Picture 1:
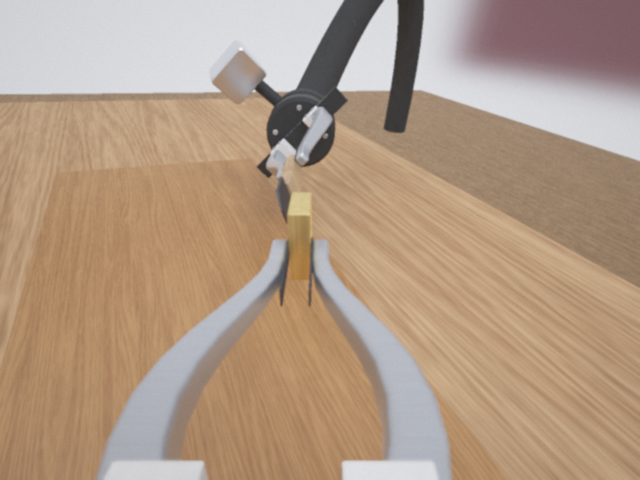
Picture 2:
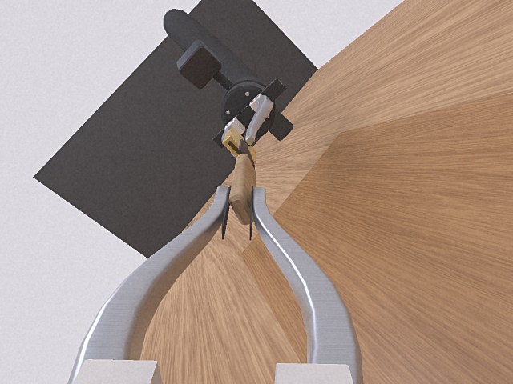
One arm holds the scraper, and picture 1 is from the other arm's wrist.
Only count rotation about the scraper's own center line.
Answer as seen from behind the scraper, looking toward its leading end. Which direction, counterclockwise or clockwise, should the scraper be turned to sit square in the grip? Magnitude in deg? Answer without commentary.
clockwise, 24 degrees
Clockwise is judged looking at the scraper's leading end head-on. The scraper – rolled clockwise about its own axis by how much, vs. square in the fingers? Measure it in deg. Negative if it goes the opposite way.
+24
